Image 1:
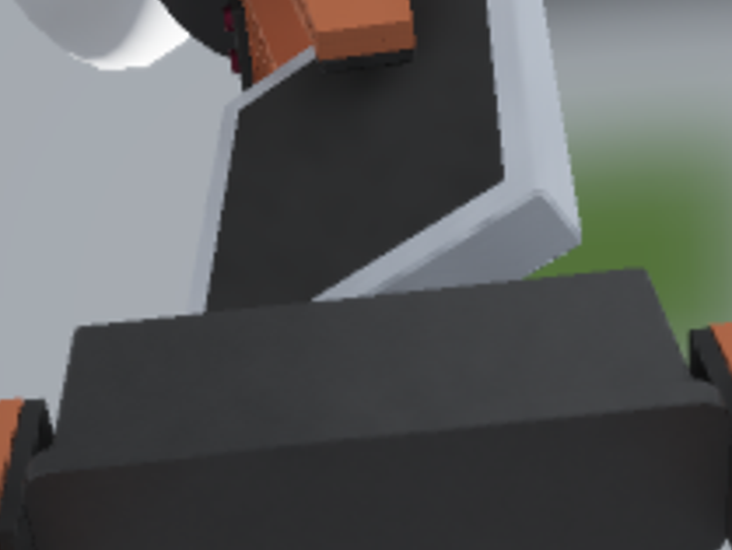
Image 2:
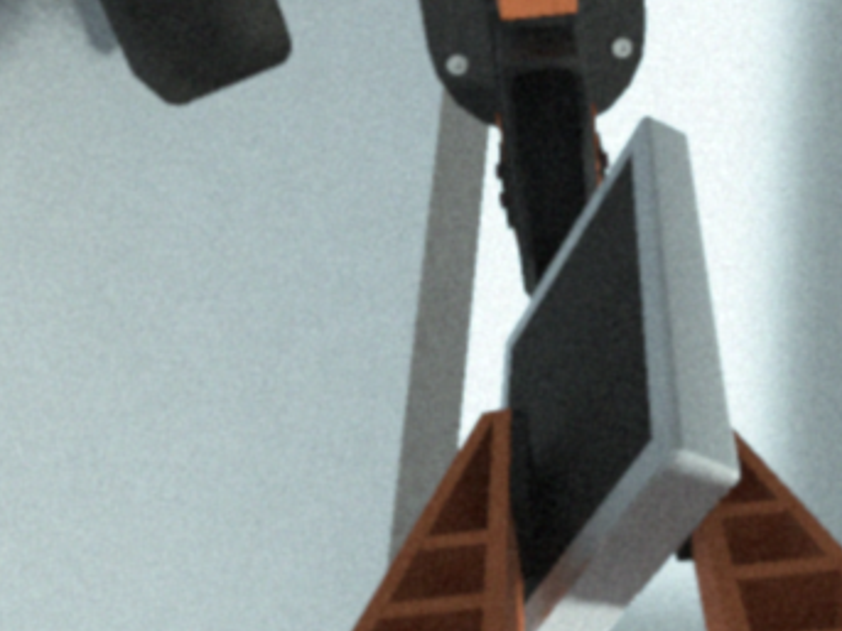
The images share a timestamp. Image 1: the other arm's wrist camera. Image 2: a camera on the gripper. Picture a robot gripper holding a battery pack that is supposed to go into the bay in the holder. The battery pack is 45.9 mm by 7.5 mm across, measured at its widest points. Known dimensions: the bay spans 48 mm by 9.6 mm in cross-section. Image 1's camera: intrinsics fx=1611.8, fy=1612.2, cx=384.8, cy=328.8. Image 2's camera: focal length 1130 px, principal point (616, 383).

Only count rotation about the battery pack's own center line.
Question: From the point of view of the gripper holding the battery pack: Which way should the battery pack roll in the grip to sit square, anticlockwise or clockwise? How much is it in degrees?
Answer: 32 deg anticlockwise
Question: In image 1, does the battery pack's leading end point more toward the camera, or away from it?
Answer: toward
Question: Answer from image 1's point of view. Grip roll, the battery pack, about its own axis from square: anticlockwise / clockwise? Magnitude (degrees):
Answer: 32 deg anticlockwise
